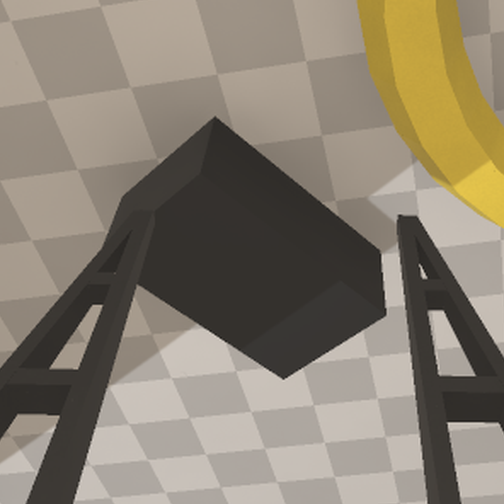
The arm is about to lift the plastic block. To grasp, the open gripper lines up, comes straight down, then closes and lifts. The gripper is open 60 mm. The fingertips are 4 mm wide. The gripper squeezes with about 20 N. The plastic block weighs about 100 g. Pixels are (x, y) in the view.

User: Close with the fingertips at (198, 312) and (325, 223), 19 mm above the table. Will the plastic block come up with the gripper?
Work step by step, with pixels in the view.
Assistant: Way in: clear.
The fingers overlap it by 11 mm from their tips.
Width at the pads: 47 mm
Once gripped, the pads press on it head-on.
Weight: about 100 g
Center of mass: (250, 254), 4 mm horizontally from the middle of where it's gripped
The pads can hold that.
Answer: Yes
